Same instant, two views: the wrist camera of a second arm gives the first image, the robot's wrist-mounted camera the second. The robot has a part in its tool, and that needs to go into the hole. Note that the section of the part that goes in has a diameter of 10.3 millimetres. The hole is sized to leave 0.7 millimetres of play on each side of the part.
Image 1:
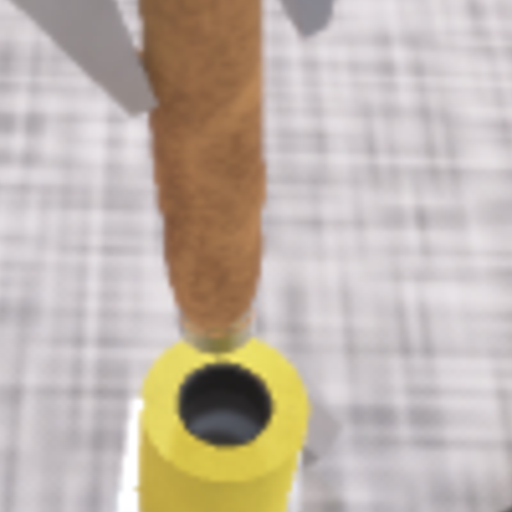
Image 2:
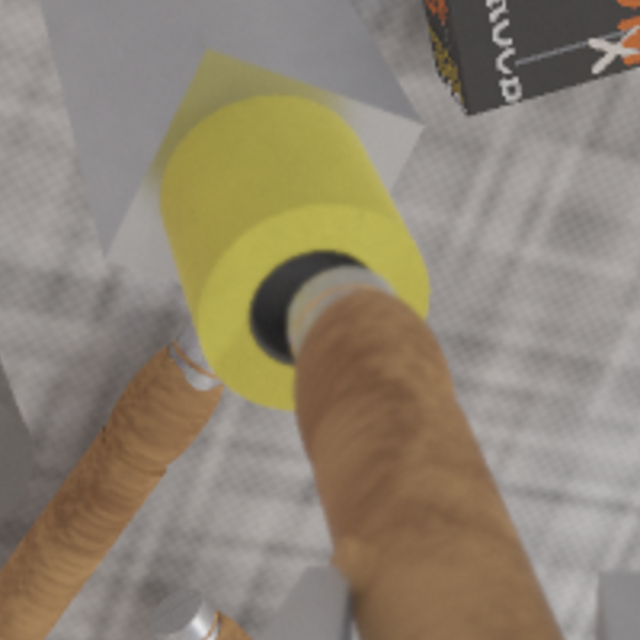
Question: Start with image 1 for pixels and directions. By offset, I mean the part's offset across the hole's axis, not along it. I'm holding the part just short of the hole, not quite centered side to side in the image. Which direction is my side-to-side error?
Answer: Leftward.
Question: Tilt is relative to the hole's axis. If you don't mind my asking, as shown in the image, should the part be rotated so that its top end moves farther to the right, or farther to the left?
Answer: Its top end should move 7° farther to the right.
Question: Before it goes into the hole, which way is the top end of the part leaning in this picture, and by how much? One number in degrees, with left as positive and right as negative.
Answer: 7°
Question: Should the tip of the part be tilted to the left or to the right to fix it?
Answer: The tip should be tilted to the left.
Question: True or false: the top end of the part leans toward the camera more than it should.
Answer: False
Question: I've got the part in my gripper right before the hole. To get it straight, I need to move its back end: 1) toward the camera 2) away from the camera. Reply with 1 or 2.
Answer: 1
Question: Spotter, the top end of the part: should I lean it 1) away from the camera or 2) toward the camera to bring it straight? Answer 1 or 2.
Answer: 2
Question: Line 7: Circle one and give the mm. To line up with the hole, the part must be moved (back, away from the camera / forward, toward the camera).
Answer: Forward, toward the camera, 5 mm
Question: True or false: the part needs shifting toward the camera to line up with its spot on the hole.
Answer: True
